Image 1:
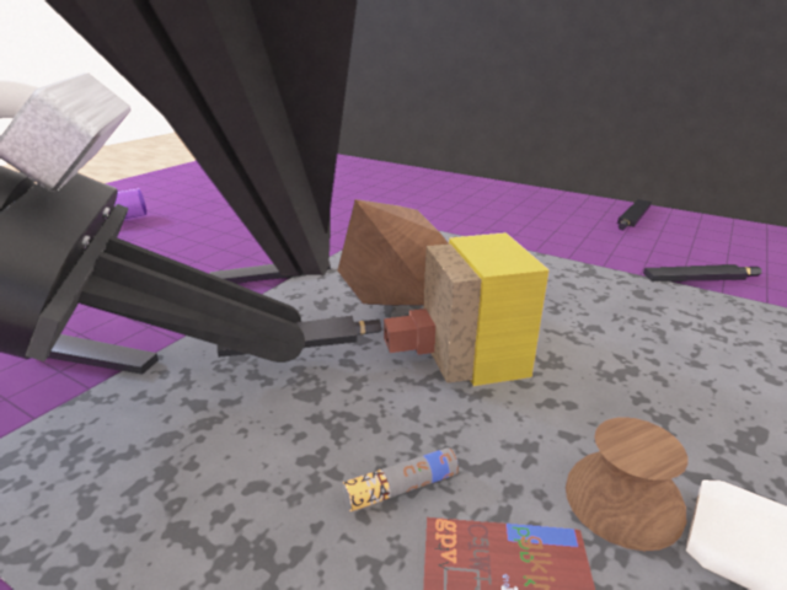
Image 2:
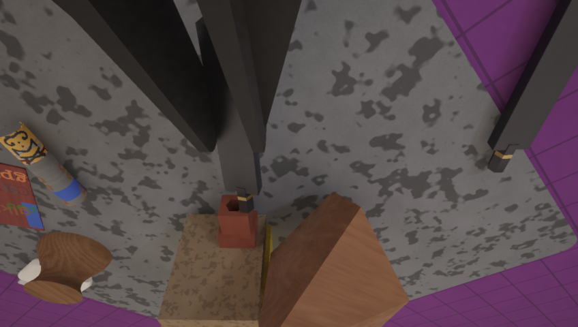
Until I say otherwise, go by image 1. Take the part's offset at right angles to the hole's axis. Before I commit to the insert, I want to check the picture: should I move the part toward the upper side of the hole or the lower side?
Move it toward the lower side in the picture.
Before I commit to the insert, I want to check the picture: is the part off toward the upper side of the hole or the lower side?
It's off toward the upper side in the picture.
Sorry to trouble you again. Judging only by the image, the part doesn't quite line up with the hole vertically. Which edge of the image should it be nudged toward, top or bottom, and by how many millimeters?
Bottom, 6 mm
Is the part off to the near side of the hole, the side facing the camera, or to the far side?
far
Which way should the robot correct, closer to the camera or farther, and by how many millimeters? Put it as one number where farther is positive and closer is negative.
-3 mm
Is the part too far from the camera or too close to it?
Too far from the camera, by 3 mm.
